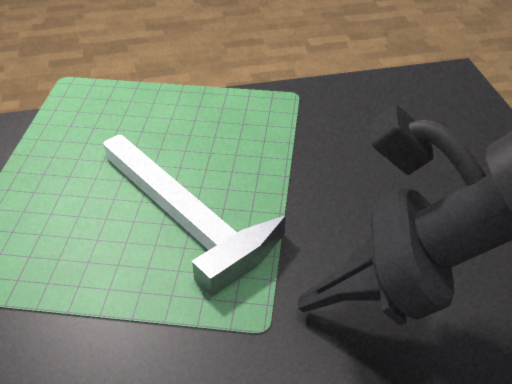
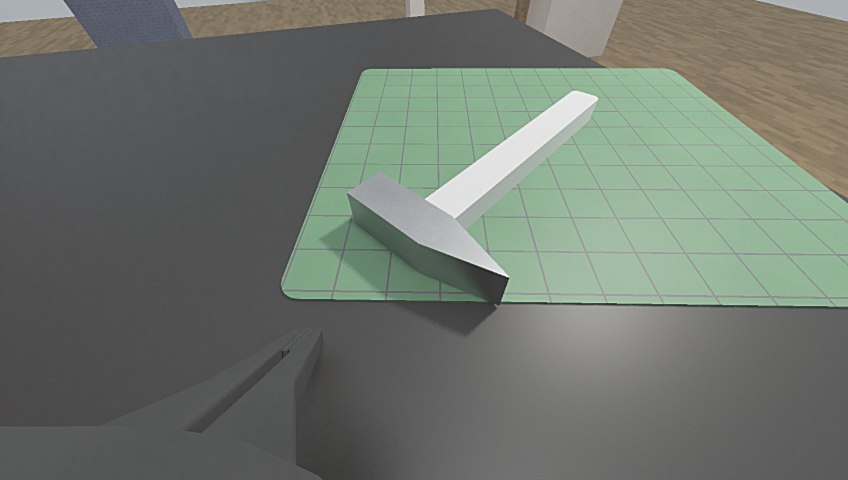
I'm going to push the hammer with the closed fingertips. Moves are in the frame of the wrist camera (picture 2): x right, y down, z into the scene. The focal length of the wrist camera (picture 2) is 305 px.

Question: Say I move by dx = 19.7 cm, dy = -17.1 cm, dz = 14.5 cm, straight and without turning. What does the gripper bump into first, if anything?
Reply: The hammer

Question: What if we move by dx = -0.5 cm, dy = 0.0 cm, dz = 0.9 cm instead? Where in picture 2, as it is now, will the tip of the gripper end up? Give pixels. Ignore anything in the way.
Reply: [305, 329]

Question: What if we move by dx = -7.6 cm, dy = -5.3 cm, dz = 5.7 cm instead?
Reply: [218, 217]
